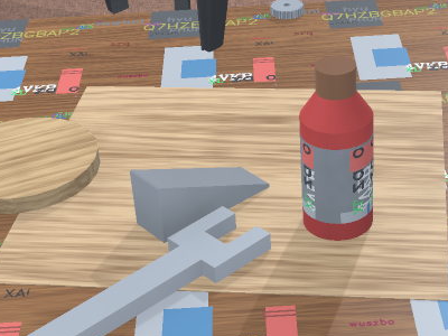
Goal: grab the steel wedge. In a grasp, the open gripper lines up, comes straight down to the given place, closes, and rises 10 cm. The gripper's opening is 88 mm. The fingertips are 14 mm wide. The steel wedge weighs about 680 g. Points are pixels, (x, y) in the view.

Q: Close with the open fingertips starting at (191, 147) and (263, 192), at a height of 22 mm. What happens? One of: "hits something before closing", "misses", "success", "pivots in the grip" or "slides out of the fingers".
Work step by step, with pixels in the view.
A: Way in: clear.
Between the pads: nothing. They close 4 mm short of it.
Answer: misses
